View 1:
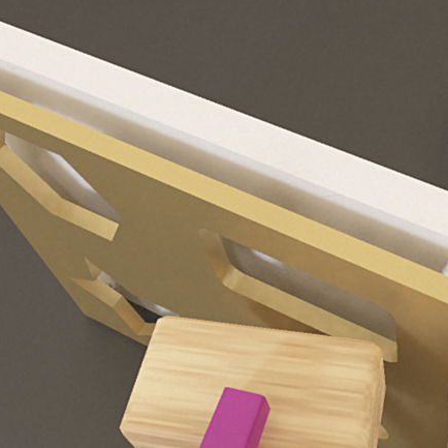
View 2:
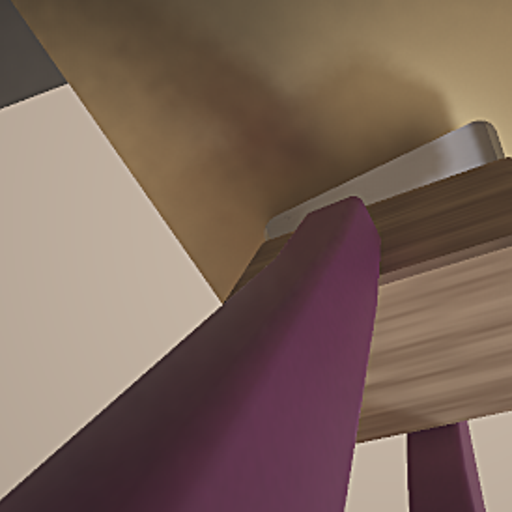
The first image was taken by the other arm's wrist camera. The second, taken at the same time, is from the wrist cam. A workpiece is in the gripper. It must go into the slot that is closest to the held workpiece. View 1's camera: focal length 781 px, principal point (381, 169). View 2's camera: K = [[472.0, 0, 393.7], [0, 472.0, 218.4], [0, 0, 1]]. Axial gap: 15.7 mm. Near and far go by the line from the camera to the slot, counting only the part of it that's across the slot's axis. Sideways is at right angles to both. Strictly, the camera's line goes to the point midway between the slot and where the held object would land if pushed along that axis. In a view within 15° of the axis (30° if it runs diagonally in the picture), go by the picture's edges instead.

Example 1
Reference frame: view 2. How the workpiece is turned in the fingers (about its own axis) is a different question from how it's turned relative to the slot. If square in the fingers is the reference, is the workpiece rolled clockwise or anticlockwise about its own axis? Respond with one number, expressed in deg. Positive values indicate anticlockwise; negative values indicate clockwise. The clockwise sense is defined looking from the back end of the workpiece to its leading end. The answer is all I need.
0.0
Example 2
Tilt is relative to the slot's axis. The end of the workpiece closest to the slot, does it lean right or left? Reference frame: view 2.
It leans right.
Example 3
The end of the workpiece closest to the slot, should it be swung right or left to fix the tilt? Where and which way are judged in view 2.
It should be swung left.
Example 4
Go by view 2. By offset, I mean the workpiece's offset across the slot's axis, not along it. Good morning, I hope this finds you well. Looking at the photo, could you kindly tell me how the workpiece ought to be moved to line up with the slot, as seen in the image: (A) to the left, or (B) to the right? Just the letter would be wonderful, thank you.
B
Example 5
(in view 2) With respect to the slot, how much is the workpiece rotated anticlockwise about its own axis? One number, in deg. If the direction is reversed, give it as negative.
0.0
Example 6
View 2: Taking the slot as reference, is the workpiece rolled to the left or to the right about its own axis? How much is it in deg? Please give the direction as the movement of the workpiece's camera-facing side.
0.0°
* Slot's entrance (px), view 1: (298, 296)
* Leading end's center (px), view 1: (276, 353)
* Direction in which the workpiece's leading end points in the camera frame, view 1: [0.15, -0.79, 0.59]
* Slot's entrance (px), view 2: (402, 229)
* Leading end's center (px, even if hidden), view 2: (407, 263)
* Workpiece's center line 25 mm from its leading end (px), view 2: (398, 353)
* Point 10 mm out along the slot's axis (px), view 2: (413, 246)
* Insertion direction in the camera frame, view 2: [-0.21, -0.34, 0.92]
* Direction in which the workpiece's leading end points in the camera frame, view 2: [0.08, -0.46, 0.88]
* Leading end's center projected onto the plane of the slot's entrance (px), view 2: (391, 234)
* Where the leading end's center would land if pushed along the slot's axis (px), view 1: (307, 301)
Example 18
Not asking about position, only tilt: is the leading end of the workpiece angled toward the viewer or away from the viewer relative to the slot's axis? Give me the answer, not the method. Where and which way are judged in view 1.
Away
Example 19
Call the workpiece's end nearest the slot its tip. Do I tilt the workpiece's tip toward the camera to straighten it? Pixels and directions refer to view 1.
Yes.
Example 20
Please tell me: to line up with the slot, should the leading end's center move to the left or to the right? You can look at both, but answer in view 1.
Left
